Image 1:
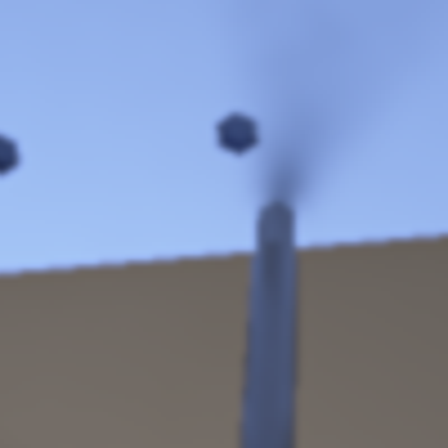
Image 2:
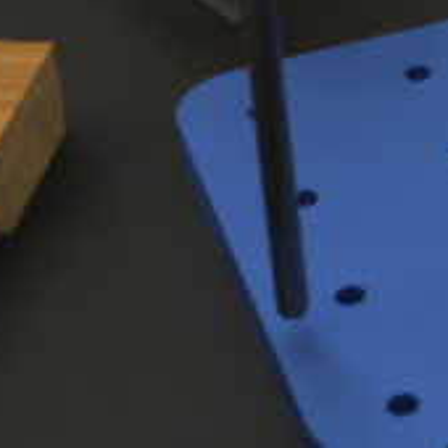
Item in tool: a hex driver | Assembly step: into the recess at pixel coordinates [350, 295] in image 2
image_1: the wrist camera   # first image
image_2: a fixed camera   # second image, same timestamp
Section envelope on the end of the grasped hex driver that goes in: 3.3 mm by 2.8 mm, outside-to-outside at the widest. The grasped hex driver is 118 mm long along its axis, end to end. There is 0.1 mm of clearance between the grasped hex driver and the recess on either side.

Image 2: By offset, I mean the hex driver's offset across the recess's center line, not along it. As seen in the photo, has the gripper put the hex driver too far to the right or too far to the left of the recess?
It has put it too far to the left.
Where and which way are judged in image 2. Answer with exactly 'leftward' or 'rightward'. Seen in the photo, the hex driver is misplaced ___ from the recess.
leftward
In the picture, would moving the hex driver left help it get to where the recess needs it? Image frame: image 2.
No
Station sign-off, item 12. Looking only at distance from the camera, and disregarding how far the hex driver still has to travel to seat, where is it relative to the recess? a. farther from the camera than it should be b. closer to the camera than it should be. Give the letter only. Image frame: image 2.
b
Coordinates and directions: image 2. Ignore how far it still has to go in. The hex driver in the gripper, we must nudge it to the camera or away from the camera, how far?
Away from the camera, 3.6 mm.
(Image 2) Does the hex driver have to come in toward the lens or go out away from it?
out
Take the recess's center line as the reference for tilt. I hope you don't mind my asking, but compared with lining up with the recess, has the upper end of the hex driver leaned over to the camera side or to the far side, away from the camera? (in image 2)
Camera side
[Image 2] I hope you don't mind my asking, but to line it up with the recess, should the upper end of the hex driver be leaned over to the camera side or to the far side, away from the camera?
Far side
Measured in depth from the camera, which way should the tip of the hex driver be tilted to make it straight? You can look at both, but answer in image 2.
Toward the camera
